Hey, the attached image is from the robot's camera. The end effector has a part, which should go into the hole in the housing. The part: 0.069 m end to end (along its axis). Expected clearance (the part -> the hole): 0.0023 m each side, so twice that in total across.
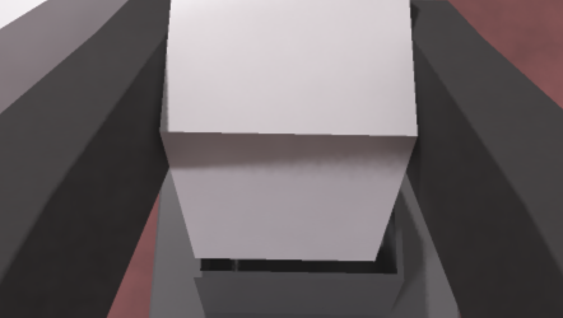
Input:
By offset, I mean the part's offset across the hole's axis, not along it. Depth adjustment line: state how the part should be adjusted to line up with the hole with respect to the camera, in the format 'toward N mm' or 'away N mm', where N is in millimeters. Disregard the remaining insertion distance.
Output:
away 1.0 mm

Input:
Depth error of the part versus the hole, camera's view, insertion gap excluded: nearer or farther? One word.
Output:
nearer

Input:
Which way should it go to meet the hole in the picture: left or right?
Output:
Right

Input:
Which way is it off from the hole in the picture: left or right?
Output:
Left

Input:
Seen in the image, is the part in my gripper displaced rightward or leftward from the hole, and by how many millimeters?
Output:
Leftward, 3.0 mm
